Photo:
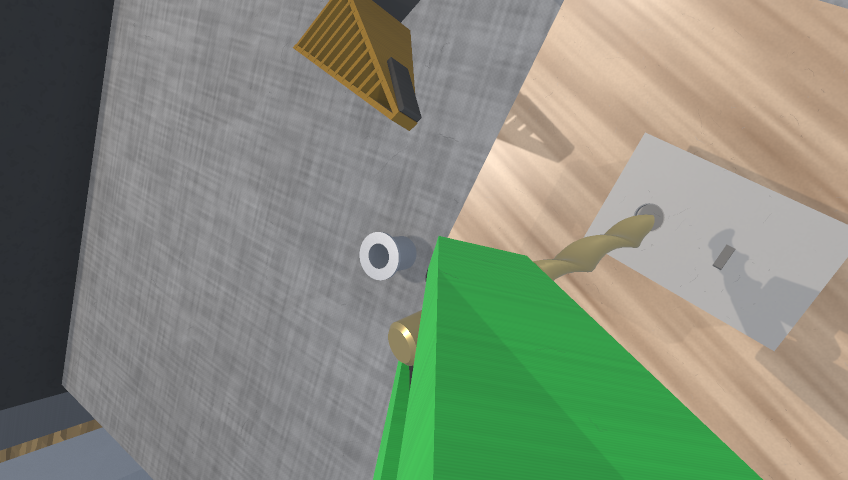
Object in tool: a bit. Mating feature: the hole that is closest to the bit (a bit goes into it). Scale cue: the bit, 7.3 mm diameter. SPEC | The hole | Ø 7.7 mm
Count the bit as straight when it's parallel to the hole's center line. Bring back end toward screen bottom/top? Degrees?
Toward screen top, 13°

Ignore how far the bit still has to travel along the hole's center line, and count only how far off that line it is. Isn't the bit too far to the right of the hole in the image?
Yes

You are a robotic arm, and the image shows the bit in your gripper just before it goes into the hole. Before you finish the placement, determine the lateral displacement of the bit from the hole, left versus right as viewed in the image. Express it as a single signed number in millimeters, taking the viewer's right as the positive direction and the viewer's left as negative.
+3.1 mm

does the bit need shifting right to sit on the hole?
no

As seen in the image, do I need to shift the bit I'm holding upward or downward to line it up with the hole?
upward

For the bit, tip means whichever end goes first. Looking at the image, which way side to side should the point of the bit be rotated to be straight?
Left

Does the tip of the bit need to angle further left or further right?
Further left

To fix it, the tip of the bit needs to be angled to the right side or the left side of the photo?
It needs to be angled to the left side.
